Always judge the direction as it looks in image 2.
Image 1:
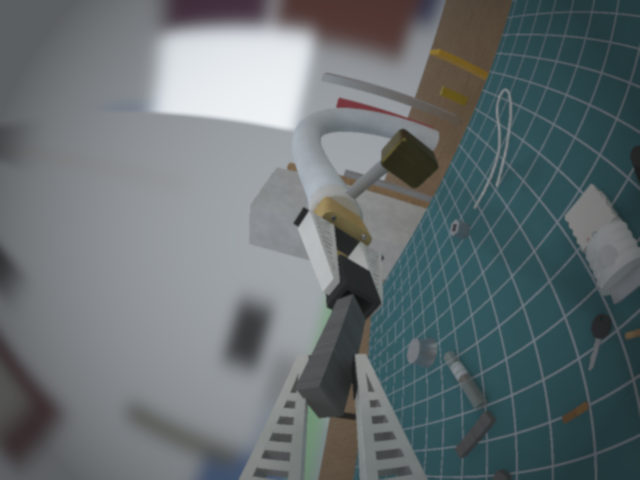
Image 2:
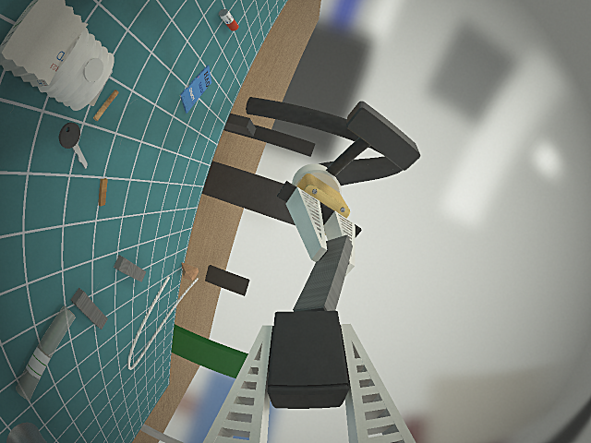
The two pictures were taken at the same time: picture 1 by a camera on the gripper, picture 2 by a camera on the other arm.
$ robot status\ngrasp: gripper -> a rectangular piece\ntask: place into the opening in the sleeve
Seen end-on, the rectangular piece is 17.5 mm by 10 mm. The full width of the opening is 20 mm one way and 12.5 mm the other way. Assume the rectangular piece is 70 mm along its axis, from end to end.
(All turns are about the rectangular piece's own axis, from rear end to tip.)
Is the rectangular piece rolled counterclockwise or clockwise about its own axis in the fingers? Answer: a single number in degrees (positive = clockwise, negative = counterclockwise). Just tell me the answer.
27

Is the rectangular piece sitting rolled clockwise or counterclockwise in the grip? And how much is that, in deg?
clockwise, 27 deg

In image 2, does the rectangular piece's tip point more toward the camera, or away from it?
toward
